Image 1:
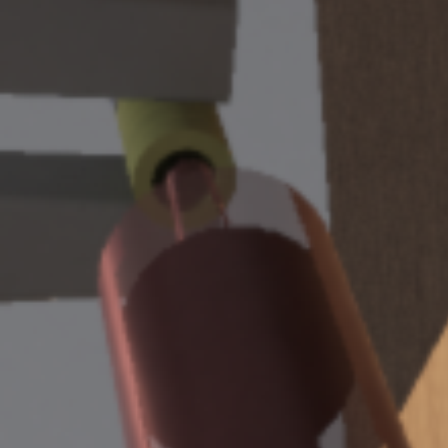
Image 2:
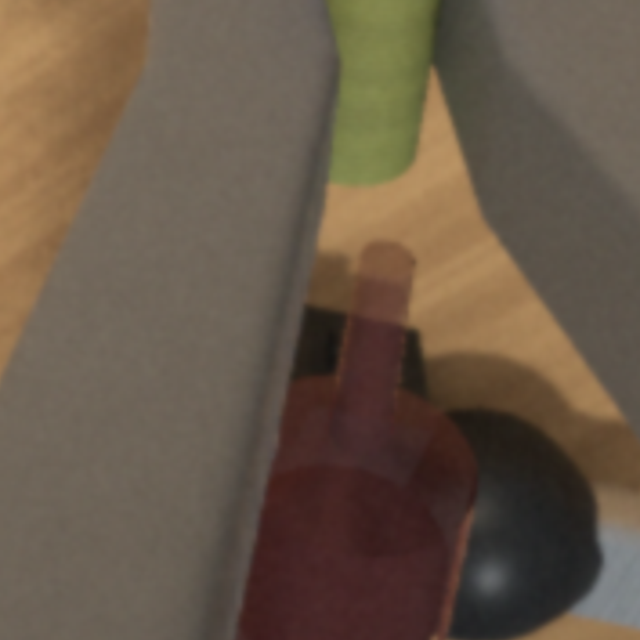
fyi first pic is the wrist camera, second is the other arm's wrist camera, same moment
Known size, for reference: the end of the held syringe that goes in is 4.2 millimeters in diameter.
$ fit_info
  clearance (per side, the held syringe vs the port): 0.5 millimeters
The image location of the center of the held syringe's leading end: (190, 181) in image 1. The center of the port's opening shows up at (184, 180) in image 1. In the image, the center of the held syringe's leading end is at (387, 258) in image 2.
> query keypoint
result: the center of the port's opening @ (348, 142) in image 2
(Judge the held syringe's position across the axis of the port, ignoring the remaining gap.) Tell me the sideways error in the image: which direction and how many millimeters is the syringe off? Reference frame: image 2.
Right, 3.4 mm

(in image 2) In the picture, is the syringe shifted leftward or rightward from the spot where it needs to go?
It's shifted rightward.

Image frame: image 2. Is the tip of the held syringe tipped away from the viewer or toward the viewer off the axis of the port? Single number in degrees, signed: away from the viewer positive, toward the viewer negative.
0.1
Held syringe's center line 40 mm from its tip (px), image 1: (254, 417)
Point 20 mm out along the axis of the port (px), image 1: (212, 282)
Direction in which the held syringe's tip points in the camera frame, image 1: [0.01, -0.52, 0.85]
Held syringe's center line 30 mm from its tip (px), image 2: (335, 572)
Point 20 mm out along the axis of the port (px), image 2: (314, 375)
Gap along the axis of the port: 0.0088 m
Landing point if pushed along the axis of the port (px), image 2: (405, 150)
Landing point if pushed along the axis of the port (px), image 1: (178, 139)
